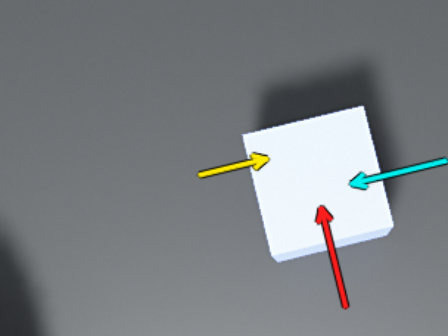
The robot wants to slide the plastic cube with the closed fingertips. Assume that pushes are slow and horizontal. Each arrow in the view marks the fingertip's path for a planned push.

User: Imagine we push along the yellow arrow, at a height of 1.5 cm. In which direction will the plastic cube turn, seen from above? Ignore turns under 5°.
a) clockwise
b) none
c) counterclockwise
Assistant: a
